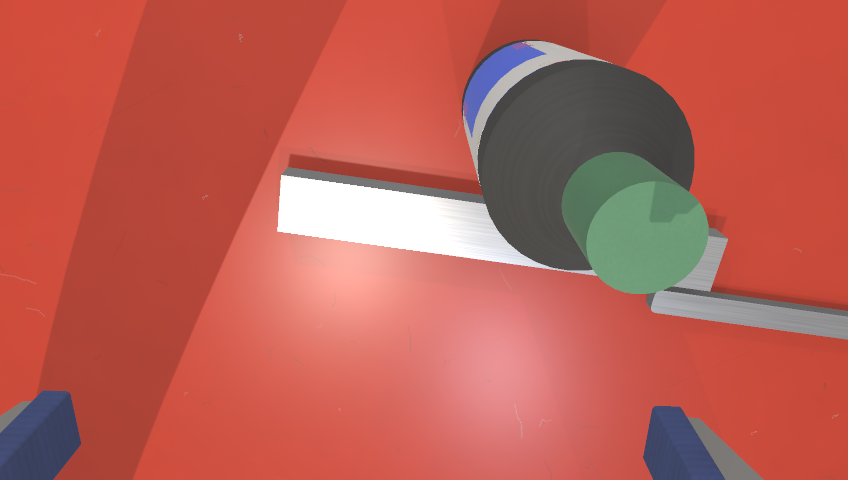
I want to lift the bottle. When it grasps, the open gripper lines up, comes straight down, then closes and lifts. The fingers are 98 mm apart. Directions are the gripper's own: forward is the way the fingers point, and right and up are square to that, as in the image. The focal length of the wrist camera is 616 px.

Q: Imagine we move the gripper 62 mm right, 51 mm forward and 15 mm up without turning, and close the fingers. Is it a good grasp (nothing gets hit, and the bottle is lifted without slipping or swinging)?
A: Yes

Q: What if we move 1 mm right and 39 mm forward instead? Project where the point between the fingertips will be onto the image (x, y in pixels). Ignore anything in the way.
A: [384, 317]

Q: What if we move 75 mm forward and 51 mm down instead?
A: [388, 405]

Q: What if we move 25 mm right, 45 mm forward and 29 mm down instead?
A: [477, 408]

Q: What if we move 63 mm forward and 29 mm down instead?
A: [386, 366]

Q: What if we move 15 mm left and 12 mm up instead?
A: [272, 360]

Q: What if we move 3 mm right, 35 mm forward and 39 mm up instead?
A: [391, 155]

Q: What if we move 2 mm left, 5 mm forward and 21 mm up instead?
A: [350, 298]
